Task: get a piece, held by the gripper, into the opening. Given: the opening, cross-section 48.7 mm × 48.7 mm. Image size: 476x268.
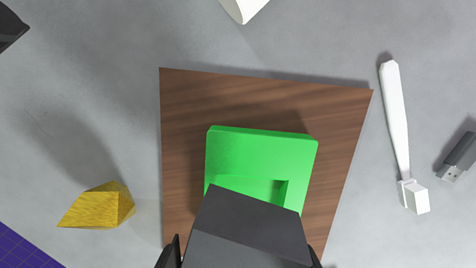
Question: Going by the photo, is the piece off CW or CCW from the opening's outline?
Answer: It's off 12° CW.

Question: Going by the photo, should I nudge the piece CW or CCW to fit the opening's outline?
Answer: Nudge it 12° CCW.

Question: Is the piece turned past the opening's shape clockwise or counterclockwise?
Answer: clockwise

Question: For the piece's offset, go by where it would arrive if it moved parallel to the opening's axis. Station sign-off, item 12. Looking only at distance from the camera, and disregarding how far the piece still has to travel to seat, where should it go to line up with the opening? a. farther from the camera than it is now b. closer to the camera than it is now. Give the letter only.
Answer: a

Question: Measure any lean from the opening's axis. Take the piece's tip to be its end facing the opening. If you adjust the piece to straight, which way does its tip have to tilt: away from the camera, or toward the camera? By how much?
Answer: Away from the camera, 6 degrees

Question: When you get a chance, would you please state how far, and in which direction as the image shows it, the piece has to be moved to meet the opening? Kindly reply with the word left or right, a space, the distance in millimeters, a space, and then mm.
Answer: right 5.3 mm

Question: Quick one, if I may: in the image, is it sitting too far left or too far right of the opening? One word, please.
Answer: left

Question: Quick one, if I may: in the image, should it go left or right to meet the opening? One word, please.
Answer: right

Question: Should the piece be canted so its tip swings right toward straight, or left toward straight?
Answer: Left

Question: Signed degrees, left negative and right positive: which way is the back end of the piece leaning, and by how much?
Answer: -7°
